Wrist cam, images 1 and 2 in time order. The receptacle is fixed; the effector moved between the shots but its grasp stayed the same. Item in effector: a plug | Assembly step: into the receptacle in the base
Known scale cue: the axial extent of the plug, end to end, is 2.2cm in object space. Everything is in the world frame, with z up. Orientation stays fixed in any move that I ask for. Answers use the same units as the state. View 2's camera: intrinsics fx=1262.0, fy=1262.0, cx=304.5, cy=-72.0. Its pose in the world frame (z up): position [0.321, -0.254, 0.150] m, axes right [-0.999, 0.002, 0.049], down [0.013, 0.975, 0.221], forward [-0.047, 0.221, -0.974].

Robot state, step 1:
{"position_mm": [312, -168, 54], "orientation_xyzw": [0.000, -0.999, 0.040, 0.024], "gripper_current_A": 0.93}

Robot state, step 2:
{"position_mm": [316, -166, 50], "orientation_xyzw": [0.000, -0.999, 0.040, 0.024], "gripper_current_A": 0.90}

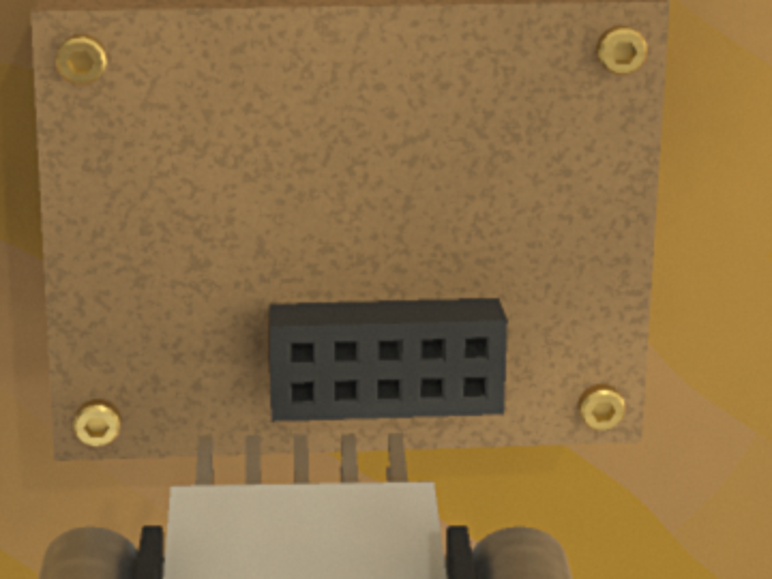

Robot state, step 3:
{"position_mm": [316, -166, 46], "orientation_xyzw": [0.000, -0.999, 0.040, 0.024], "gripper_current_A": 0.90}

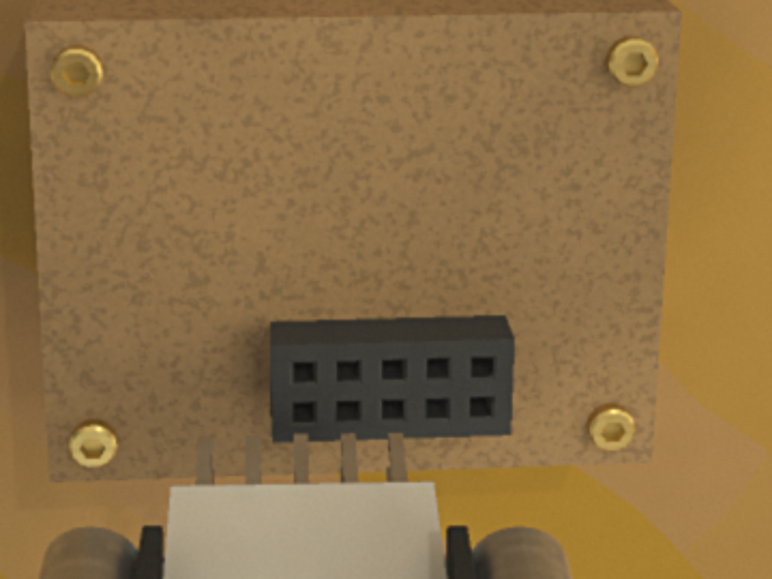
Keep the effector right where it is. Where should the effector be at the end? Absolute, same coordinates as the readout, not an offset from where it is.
[316, -166, 46]
